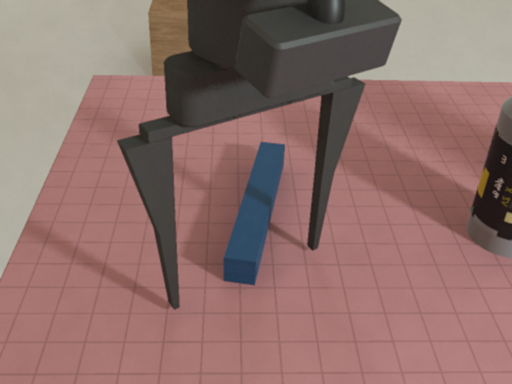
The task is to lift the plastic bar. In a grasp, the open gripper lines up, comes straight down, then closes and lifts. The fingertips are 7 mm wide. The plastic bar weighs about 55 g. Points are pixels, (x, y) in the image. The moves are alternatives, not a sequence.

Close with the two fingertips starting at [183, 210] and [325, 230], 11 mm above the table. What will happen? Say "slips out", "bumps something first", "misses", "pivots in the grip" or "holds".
holds

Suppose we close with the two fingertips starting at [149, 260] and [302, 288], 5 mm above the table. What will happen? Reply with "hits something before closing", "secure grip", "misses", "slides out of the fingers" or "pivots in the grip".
secure grip

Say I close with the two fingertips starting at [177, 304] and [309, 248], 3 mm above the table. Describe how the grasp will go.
It slips out as the fingers close.

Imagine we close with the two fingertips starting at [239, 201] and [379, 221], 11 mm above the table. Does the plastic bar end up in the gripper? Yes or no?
Yes

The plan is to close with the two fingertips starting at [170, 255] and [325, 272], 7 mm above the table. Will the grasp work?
Yes

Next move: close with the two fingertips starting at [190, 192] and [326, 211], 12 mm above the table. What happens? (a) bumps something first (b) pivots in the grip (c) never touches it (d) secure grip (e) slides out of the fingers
d

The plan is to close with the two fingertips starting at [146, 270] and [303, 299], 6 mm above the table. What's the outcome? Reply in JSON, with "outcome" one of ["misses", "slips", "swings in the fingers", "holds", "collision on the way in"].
{"outcome": "misses"}

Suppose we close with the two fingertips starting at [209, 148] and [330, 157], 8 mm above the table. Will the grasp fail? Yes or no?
Yes

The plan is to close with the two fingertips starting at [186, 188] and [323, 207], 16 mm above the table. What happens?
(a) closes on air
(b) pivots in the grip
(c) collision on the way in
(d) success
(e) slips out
d
